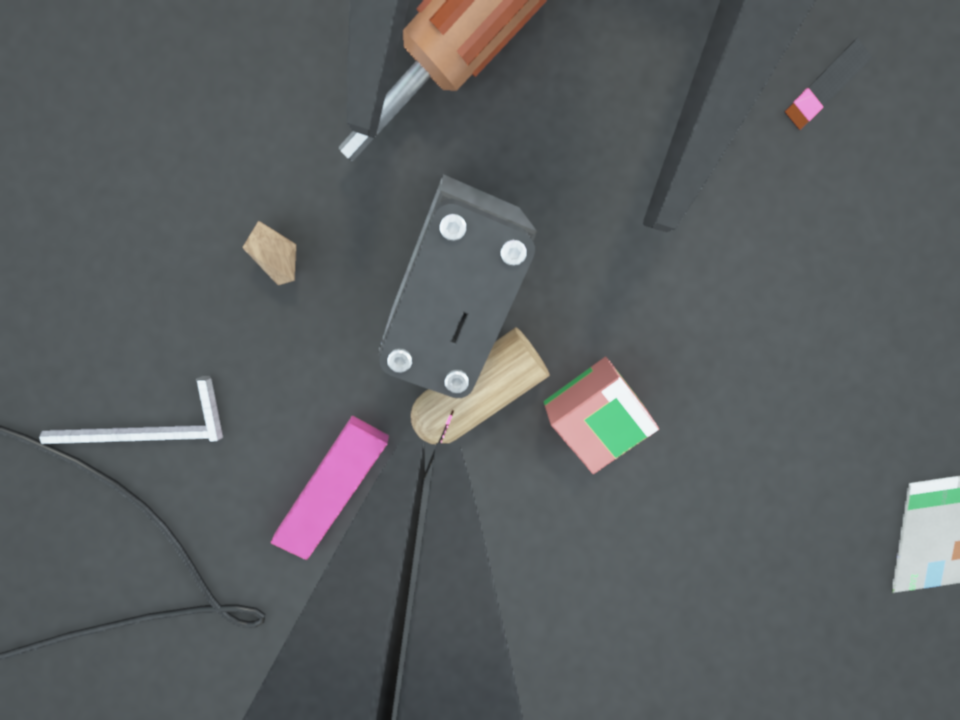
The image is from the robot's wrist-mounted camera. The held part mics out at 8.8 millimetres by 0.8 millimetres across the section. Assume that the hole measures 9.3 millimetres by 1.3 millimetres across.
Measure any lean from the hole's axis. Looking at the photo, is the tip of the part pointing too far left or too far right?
It's pointing too far right.
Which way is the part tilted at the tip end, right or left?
Right
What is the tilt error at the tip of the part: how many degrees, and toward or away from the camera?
4° away from the camera
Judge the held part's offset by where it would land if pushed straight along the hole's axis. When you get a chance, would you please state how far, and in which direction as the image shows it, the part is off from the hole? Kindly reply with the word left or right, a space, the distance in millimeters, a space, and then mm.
left 3.3 mm
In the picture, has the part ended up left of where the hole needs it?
Yes
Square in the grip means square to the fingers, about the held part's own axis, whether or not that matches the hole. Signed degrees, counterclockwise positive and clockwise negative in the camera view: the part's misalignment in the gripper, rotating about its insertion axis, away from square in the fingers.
-18°
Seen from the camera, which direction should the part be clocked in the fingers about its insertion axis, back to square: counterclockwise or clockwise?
counterclockwise
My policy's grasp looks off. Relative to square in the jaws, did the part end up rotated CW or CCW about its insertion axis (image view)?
CW
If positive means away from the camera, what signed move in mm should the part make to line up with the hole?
-28.1 mm
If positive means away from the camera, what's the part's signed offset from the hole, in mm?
+28.1 mm
